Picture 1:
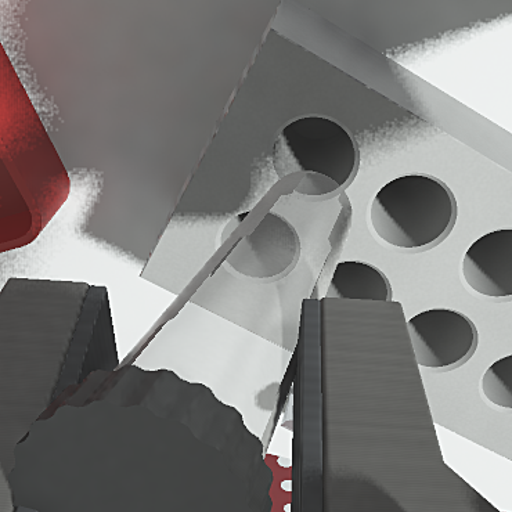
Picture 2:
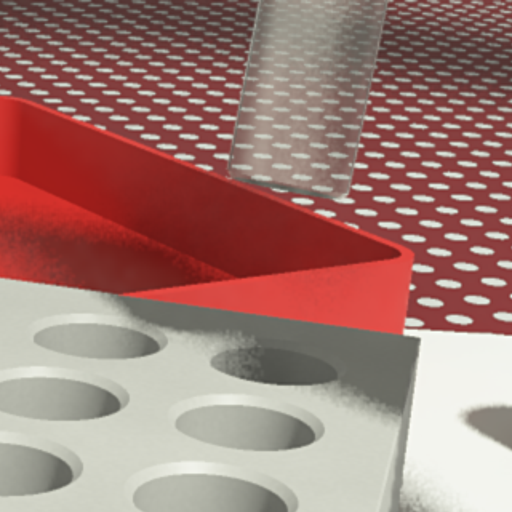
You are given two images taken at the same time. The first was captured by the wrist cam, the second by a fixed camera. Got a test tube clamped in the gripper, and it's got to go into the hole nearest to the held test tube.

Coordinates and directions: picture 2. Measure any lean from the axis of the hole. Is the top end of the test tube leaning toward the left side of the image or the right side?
Right side
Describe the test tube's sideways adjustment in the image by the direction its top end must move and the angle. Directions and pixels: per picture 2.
Left, 5.2°
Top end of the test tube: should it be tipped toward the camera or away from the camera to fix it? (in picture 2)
toward
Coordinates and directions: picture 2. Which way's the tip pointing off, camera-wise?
Toward the camera.
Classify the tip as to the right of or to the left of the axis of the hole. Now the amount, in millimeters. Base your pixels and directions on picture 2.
1 mm left
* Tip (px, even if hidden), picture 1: x=308, y=213
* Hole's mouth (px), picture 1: x=313, y=159
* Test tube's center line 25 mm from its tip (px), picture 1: x=279, y=261
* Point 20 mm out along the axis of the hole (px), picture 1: x=309, y=199
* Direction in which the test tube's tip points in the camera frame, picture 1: [0.21, -0.39, 0.90]
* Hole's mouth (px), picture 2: x=274, y=361
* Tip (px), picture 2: x=286, y=188
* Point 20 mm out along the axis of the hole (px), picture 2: x=290, y=219
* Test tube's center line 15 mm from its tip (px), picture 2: x=308, y=75
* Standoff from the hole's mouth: 24 mm
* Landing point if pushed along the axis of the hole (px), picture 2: x=267, y=361
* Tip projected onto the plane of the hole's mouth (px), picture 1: x=312, y=163
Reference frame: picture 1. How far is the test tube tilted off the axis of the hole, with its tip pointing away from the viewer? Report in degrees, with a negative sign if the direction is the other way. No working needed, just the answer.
+8.5
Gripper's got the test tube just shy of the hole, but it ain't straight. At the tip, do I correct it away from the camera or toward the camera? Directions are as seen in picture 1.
Toward
